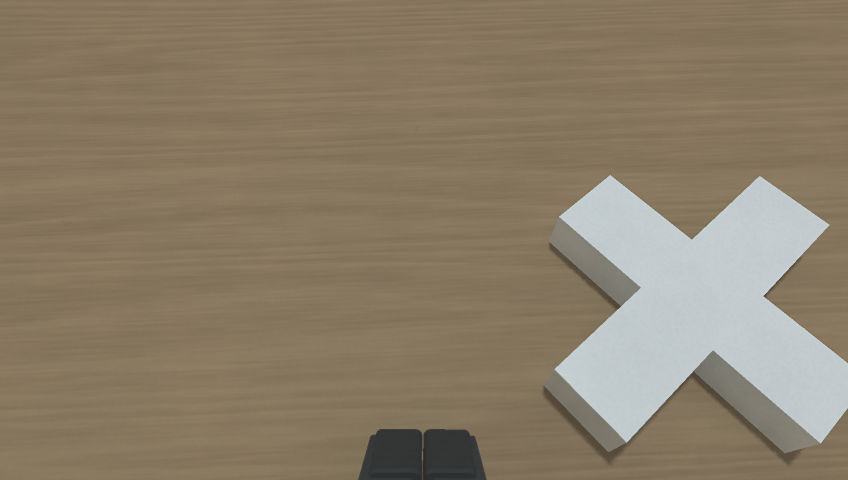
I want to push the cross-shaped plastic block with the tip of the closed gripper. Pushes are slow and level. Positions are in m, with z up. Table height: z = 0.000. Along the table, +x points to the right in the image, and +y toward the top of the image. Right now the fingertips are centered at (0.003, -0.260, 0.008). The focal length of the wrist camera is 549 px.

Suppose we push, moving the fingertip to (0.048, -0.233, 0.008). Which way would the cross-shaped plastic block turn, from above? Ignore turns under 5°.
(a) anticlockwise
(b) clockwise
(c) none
c

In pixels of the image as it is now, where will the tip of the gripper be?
(618, 350)

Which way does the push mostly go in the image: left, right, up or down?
right
